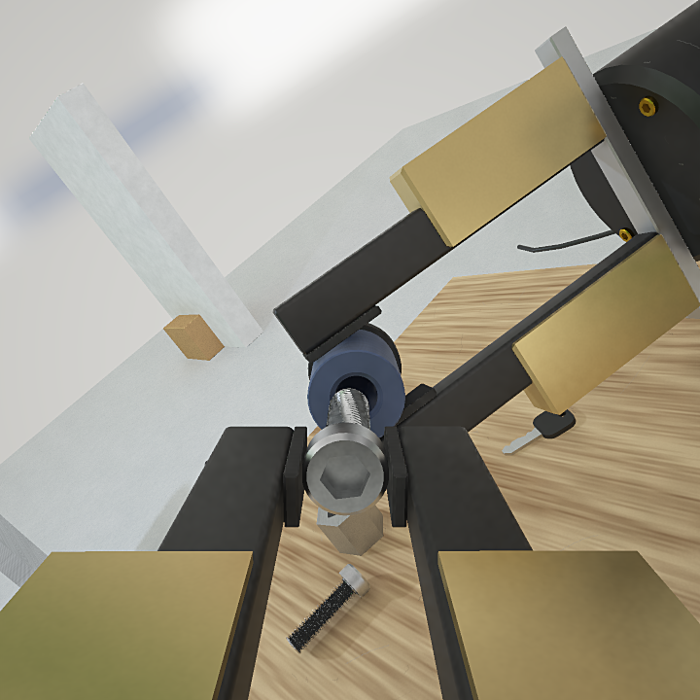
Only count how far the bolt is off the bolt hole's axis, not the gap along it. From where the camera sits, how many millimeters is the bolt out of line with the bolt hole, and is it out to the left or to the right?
1.8 mm, to the left
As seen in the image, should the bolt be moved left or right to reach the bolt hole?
Right
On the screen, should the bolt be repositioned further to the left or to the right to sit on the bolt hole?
It should be repositioned further to the right.
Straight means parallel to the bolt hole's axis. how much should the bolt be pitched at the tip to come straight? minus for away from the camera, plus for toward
+2°
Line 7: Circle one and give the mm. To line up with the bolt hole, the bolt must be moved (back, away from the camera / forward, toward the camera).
Forward, toward the camera, 2.1 mm
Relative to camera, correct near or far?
Near
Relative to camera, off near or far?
Far
